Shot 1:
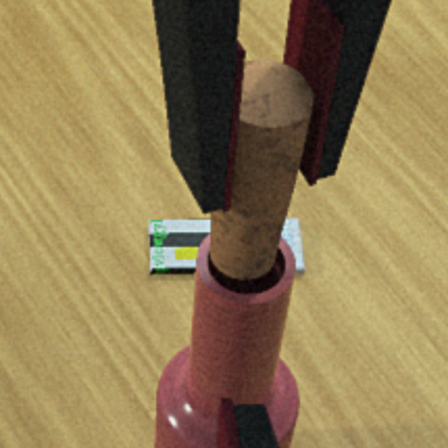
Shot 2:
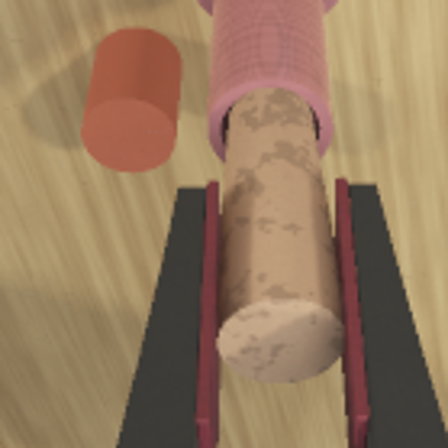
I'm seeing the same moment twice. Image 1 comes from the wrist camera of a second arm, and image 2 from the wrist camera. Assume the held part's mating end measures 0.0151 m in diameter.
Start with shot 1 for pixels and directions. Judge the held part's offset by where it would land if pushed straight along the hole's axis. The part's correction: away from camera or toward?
Toward the camera.
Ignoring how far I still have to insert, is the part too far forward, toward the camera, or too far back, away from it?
It's too far back.
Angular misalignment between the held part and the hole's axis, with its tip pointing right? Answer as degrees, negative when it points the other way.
-1
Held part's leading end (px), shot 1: x=242, y=252
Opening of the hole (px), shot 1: x=246, y=262
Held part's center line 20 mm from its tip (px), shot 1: x=252, y=186
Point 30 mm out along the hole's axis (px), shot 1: x=259, y=159
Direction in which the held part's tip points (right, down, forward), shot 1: [0.01, 0.48, 0.88]
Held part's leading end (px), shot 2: x=270, y=121
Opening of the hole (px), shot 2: x=270, y=130
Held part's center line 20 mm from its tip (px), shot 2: x=275, y=210
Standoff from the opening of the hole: 0.3 mm
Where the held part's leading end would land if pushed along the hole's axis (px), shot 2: x=270, y=119
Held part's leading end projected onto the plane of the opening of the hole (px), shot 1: x=242, y=253
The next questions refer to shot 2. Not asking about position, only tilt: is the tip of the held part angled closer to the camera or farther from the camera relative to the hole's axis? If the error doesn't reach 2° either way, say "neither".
neither
